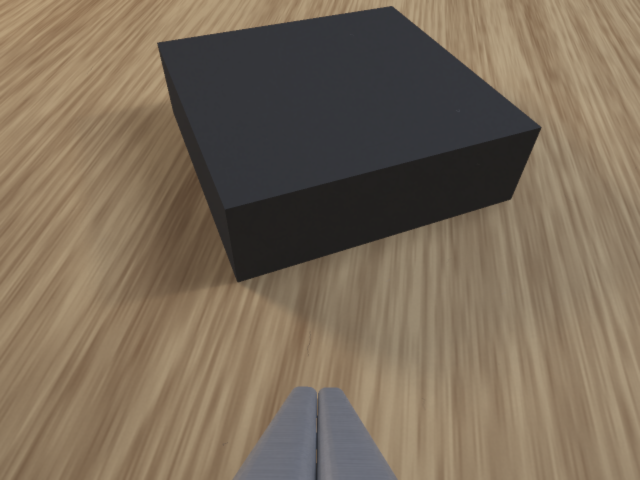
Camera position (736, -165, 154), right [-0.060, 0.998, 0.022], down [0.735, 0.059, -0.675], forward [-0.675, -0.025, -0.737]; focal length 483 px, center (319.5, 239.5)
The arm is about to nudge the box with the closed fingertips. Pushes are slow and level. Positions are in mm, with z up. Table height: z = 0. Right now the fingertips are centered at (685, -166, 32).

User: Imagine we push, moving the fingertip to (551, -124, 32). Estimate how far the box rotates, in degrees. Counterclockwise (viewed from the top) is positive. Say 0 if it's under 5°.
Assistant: 22
